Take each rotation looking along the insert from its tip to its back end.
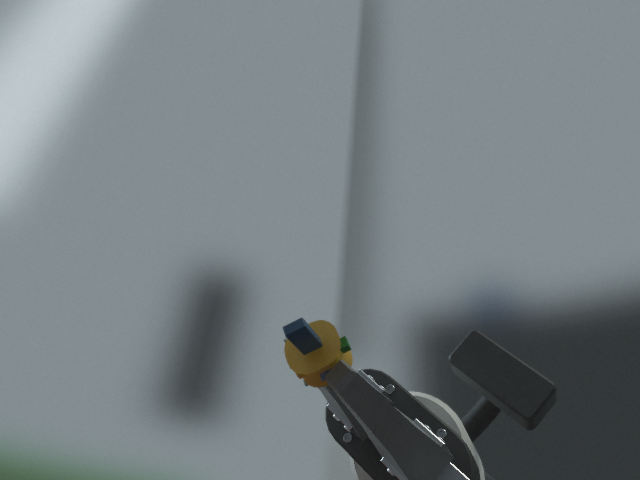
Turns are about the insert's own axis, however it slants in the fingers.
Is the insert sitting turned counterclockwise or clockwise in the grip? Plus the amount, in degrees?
clockwise, 25°
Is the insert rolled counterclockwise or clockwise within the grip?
clockwise
